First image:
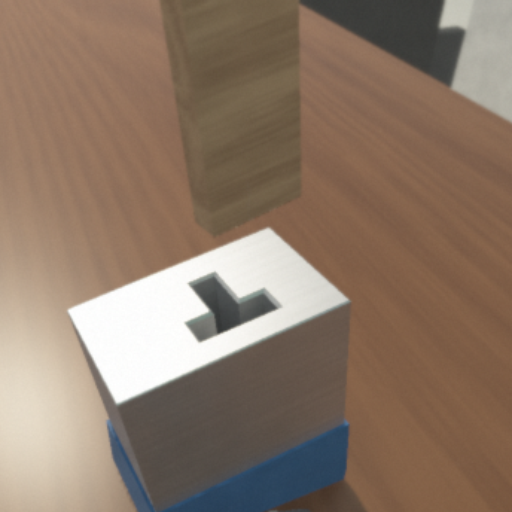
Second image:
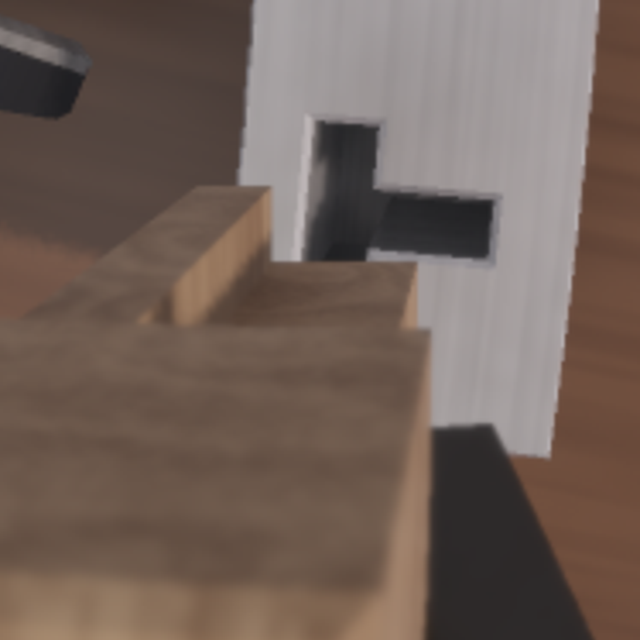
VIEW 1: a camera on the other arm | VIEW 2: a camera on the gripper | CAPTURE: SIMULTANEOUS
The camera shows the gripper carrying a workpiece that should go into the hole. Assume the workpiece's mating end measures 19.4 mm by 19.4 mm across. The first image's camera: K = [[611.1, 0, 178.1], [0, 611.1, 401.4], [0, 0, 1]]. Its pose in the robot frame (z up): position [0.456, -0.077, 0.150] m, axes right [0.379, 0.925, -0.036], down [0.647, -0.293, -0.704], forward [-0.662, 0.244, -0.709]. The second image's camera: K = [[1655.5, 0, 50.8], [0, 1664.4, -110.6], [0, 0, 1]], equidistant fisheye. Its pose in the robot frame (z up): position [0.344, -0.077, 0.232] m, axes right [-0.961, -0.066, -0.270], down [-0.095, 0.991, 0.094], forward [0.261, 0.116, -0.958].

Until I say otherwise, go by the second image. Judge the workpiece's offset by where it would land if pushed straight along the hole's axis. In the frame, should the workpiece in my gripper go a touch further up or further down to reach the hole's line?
up

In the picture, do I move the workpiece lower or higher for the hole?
Move it higher in the picture.

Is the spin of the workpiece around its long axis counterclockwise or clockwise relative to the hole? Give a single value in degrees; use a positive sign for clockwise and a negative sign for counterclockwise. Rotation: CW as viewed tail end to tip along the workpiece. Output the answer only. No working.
-5.7

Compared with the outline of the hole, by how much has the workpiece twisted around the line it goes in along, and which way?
Anticlockwise, 5.7°.
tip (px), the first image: [230, 198]
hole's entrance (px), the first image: [220, 299]
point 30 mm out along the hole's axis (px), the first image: [202, 181]
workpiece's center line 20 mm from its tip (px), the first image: [218, 92]
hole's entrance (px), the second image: [397, 223]
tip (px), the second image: [307, 294]
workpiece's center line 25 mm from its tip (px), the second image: [270, 360]
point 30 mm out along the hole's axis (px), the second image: [377, 275]
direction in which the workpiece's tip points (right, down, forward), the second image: [0.26, 0.04, 0.96]
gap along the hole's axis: 28.1 mm
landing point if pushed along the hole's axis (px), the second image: [337, 242]
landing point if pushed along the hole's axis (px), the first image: [242, 309]

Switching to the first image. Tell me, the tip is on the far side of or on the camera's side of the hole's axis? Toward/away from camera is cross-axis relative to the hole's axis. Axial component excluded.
camera's side

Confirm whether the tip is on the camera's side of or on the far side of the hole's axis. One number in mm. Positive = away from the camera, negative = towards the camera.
-4.6
